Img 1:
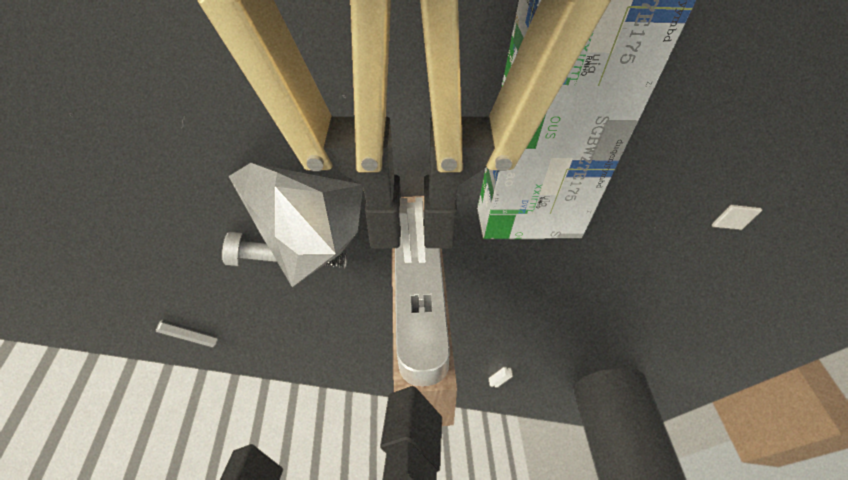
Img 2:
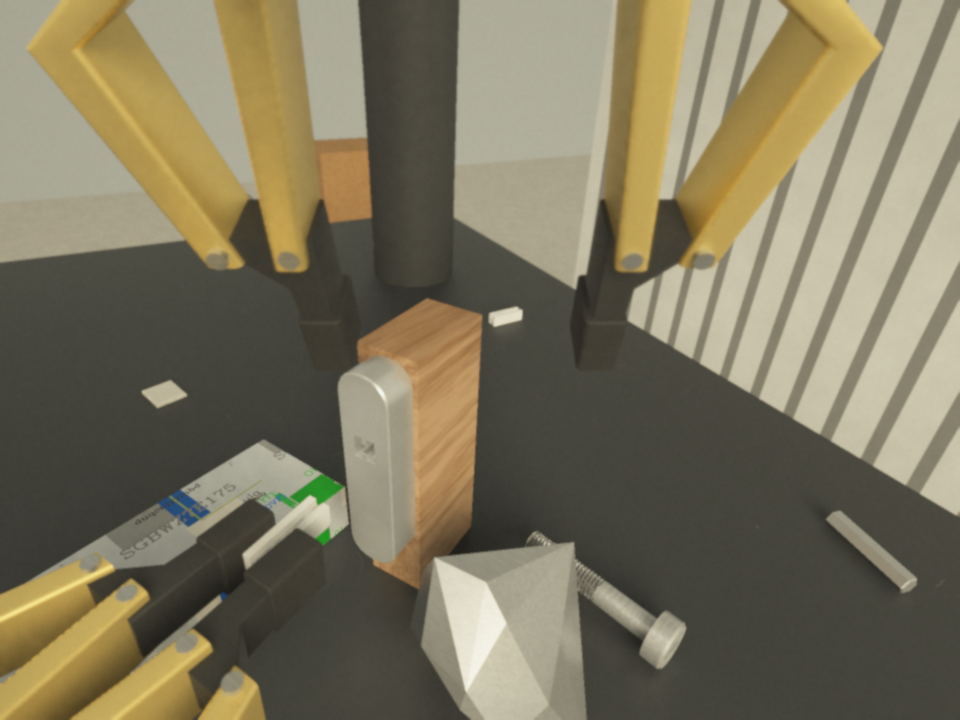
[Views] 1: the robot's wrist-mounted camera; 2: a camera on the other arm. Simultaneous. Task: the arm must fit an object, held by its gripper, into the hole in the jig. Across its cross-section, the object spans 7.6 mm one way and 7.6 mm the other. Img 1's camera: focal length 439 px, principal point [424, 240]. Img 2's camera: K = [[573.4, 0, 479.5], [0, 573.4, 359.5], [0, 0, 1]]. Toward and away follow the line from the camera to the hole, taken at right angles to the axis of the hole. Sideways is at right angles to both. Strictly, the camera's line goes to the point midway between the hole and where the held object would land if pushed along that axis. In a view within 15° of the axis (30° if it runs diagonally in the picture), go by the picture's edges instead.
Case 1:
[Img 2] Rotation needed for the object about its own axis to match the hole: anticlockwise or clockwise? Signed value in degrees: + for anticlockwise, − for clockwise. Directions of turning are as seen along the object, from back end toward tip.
3
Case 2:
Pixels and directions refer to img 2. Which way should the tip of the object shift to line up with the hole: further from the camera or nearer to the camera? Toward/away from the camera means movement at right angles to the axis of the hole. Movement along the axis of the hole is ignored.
Nearer
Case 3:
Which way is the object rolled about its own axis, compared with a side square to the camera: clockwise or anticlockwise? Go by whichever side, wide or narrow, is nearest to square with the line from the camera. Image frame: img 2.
Anticlockwise
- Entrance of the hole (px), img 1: [421, 303]
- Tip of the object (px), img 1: [415, 254]
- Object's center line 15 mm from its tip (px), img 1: [412, 227]
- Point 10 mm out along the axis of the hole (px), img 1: [420, 289]
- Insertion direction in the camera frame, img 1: [0.03, 0.66, 0.75]
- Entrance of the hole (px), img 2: [364, 449]
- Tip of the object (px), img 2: [320, 509]
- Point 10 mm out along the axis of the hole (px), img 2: [343, 466]
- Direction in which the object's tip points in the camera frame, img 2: [0.49, -0.44, 0.75]
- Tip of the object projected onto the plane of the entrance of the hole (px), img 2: [368, 467]
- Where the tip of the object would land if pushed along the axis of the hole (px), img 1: [417, 289]
